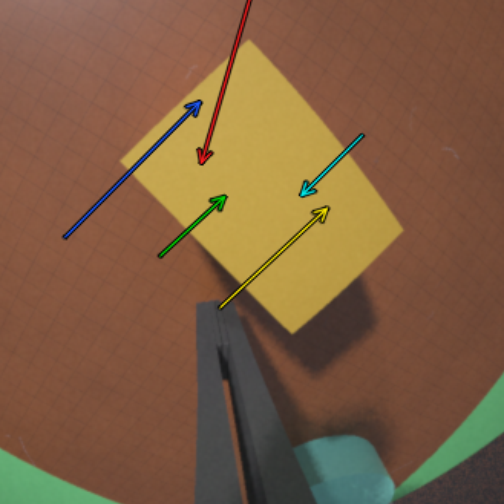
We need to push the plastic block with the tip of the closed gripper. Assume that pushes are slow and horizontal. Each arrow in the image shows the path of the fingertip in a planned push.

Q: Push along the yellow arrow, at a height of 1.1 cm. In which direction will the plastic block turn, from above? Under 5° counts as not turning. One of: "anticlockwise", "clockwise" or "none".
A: anticlockwise
